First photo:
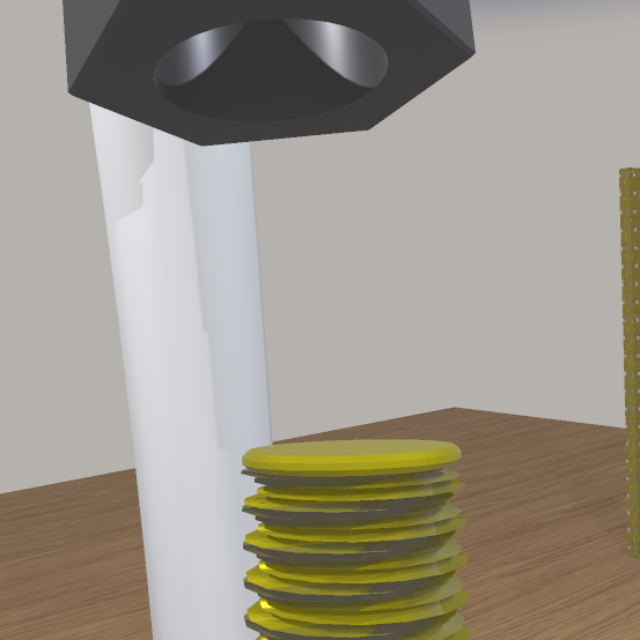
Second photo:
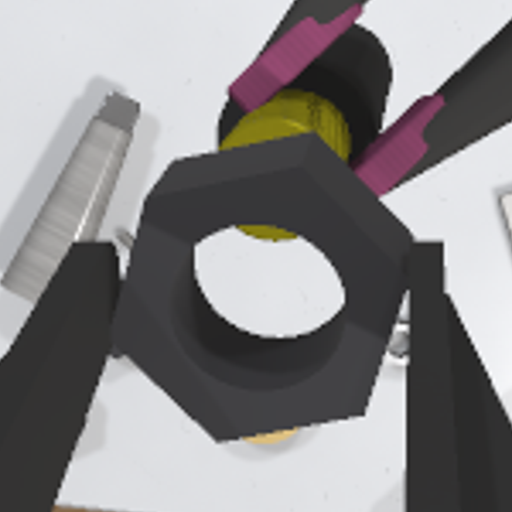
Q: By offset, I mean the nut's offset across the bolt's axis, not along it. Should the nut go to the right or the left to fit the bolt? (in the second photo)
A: It should go to the left.
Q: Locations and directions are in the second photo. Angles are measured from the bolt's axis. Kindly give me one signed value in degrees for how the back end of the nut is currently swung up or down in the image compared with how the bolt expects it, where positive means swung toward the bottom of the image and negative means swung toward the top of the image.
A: +6.3°
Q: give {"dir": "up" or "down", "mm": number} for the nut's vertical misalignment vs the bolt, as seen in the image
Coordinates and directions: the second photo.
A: {"dir": "down", "mm": 4.0}
